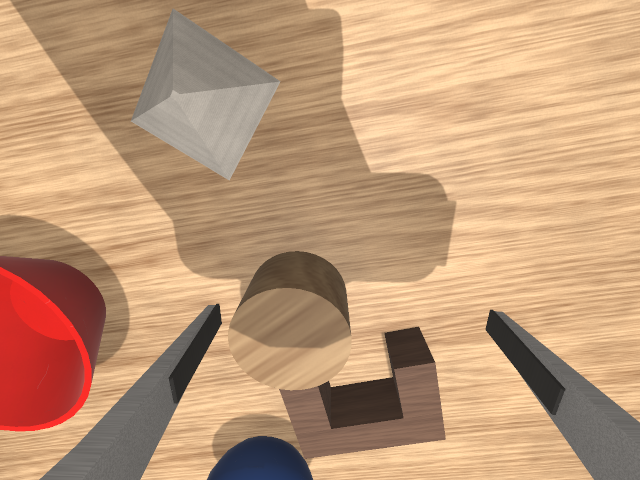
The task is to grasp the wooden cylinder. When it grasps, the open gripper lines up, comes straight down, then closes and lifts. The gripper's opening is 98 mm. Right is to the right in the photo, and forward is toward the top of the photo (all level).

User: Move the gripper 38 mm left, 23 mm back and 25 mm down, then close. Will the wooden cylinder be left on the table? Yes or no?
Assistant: No
